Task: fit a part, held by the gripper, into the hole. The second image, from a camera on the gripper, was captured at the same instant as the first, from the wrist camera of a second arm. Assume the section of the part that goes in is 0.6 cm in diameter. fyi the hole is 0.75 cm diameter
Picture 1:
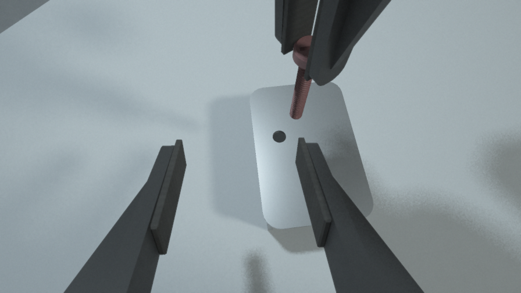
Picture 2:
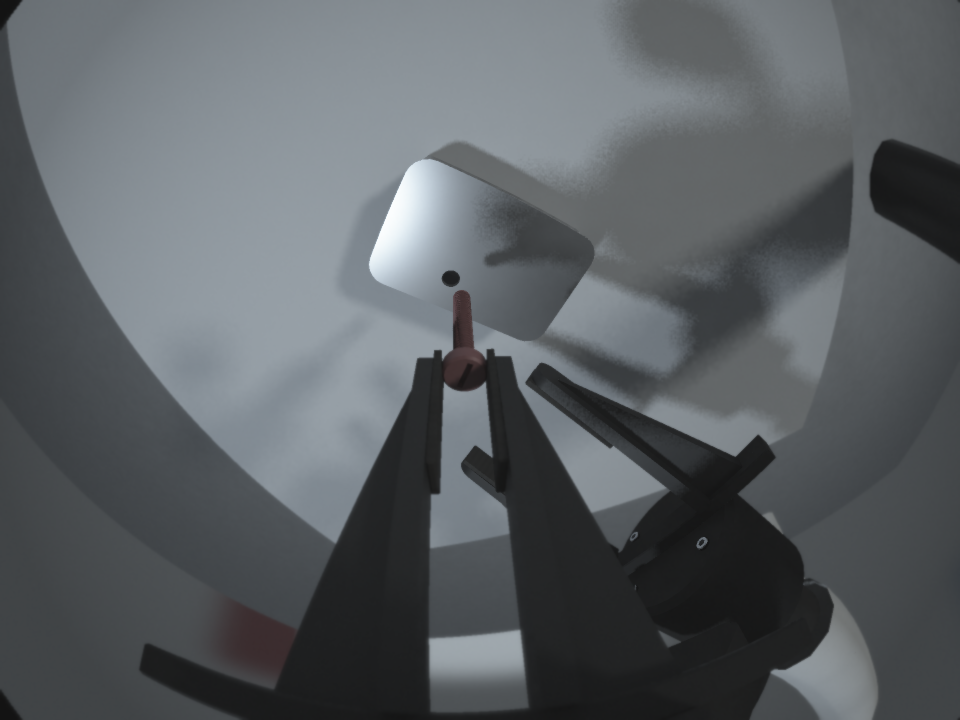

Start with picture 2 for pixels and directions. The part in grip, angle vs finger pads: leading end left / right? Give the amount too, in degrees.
1 degree left
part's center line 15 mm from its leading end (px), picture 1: [300, 96]
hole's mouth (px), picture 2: [450, 278]
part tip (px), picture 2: [461, 297]
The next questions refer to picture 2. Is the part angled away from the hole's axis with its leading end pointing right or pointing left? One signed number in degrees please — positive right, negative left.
-1
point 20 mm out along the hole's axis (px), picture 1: [281, 118]
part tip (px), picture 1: [295, 114]
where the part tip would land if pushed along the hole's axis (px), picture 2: [462, 268]
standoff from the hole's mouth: 26 mm
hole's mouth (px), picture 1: [279, 136]
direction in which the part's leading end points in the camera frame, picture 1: [0.00, 0.39, 0.92]
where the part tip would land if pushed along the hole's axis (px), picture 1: [290, 138]
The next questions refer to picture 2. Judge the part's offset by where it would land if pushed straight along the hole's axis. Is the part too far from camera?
No
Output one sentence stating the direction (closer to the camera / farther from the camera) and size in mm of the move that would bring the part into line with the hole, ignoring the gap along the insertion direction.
Move it 5 mm farther from the camera.
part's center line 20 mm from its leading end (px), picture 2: [462, 327]
